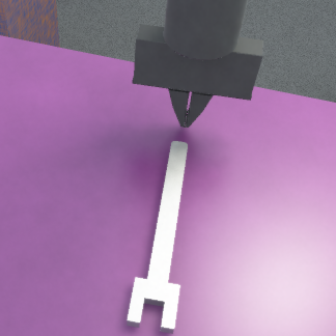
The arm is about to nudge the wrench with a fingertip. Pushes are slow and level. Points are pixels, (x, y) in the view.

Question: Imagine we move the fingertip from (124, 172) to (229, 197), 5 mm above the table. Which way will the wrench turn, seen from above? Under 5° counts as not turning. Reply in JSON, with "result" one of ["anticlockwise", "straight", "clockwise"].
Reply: {"result": "clockwise"}

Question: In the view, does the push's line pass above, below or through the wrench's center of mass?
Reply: Above it

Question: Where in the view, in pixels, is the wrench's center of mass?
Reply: (165, 232)

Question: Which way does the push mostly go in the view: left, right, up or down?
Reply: right
